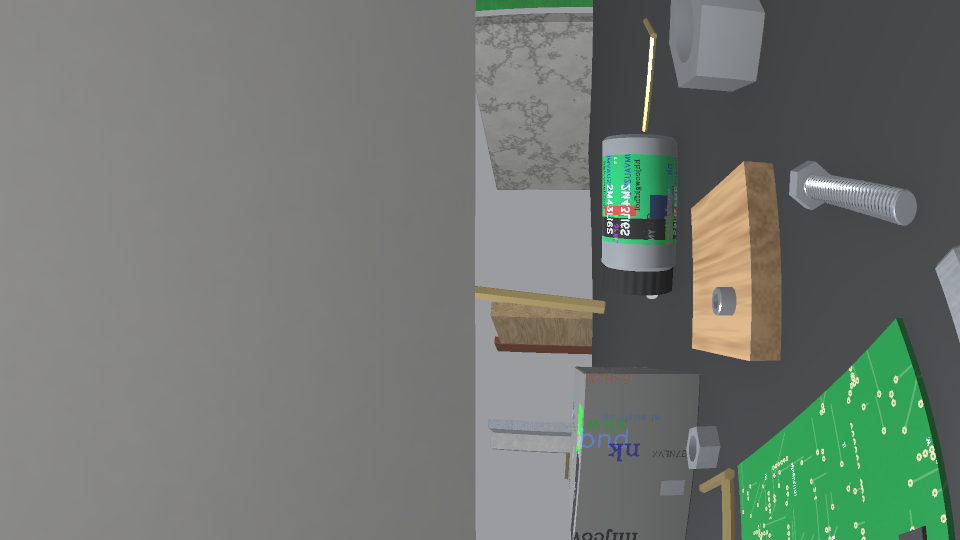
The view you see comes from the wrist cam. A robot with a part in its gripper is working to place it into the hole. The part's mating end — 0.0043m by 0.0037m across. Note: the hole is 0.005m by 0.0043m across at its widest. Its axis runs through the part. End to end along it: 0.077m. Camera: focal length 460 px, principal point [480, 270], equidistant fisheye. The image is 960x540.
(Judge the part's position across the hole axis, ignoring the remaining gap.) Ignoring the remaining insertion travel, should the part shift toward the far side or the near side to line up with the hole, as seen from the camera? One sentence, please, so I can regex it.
It should shift toward the near side.
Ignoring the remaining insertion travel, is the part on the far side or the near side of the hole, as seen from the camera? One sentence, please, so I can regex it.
It is on the far side.
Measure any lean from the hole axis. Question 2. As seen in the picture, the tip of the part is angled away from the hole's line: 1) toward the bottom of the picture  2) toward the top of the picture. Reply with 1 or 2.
1
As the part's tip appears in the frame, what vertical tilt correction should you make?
Tip tilted up
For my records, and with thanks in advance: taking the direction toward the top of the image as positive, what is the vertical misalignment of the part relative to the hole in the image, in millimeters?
-2 mm
